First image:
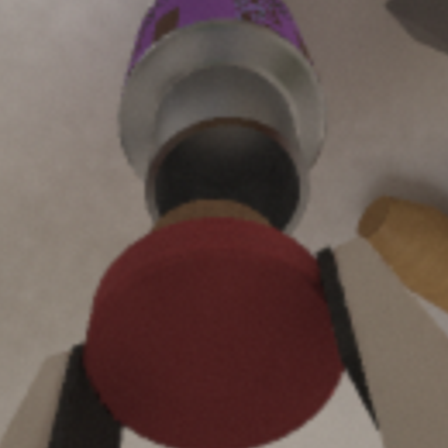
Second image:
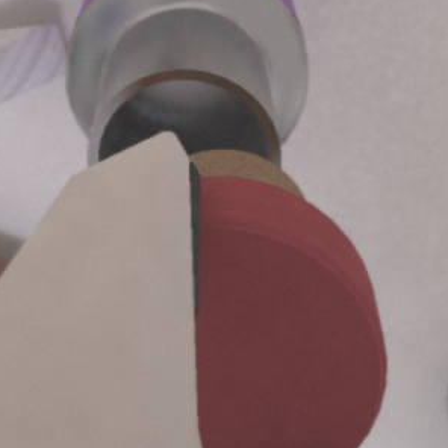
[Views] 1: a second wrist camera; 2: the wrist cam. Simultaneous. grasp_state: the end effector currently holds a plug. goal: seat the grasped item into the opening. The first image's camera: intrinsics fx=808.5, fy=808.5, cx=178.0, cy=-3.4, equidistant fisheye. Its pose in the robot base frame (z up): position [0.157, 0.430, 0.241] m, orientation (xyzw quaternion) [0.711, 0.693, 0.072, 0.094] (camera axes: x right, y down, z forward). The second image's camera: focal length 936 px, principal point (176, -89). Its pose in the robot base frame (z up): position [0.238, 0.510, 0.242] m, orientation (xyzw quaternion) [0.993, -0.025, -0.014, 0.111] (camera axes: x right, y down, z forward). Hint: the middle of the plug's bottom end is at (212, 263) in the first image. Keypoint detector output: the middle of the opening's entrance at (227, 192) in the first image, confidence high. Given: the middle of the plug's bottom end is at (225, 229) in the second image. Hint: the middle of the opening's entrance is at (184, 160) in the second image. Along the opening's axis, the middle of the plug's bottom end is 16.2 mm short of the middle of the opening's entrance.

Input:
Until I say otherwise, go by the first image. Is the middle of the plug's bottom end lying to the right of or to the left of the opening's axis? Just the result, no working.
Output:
Left
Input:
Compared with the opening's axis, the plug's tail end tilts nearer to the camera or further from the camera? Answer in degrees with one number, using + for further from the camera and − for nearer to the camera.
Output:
-2.8
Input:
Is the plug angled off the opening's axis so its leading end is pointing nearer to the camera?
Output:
No
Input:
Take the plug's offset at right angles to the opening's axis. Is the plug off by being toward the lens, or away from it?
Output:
Away from the lens, 6.4 mm.
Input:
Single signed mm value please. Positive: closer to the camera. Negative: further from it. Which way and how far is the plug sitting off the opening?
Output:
-6.4
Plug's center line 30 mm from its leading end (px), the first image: (216, 357)
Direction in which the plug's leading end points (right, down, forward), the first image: [0.02, -0.18, 0.98]
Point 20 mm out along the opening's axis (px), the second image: (182, 224)
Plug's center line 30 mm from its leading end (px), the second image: (220, 361)
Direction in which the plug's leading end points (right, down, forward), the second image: [0.07, -0.21, 0.97]
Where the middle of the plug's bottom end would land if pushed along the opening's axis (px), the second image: (222, 177)
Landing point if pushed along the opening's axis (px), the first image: (211, 221)
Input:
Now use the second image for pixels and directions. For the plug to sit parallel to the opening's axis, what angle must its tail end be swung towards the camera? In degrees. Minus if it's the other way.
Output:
-0.6
